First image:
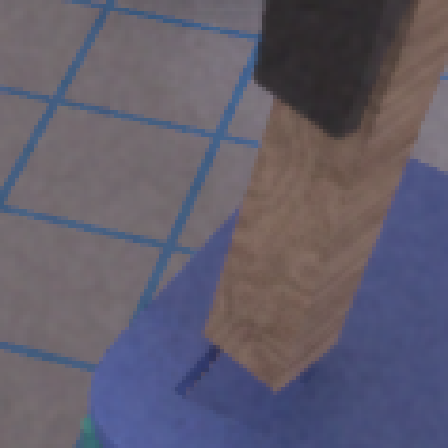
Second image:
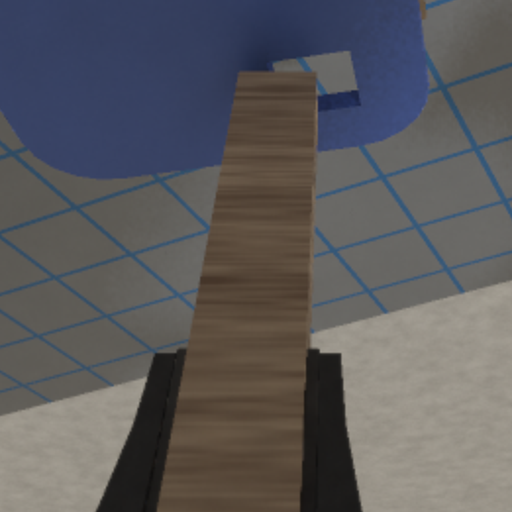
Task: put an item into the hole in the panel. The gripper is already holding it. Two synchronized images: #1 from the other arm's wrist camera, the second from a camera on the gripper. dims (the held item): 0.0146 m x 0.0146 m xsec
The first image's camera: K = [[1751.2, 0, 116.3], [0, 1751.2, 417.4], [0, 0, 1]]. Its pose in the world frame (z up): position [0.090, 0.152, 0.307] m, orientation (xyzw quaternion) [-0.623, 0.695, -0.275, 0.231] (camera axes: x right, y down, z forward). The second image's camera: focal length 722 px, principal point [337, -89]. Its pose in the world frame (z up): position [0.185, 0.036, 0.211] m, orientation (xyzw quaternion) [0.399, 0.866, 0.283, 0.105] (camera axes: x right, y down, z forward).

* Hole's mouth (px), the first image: [245, 380]
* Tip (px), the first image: [268, 341]
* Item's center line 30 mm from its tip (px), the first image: [317, 200]
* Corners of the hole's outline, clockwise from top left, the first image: [226, 328], [317, 370], [264, 435], [172, 391]
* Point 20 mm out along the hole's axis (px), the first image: [256, 284]
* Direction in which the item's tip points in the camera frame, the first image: [-0.16, 0.61, 0.78]
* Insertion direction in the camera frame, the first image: [-0.02, 0.67, 0.74]
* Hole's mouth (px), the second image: [315, 84]
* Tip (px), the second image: [279, 100]
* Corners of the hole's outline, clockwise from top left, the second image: [266, 62], [349, 50], [361, 105], [283, 116]
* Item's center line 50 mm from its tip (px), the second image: [252, 362]
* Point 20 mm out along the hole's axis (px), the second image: [317, 174]
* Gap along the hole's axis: 2.5 mm
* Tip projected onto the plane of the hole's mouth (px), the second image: [279, 90]
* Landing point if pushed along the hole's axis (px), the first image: [267, 352]
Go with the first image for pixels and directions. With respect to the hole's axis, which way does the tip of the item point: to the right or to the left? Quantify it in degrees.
Left, 8 deg
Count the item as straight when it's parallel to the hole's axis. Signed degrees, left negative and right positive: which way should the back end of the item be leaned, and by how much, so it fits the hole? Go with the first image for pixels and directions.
-8°
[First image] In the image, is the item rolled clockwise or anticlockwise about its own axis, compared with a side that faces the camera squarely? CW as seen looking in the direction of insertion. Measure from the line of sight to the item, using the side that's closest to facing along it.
Clockwise
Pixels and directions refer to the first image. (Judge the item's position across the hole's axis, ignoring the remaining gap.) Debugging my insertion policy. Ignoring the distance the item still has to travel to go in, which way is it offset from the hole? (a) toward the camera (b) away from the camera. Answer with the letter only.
b
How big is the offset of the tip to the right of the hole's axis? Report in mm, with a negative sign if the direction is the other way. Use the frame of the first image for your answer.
2.8
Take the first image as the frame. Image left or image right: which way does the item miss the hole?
Image right
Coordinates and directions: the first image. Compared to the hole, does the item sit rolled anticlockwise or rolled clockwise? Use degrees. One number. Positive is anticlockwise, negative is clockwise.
-9
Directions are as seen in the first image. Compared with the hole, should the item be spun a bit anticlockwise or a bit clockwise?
anticlockwise
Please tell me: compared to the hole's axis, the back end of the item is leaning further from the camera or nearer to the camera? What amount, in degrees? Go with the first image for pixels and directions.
Nearer, 3 deg
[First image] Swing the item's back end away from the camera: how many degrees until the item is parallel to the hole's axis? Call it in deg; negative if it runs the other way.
3
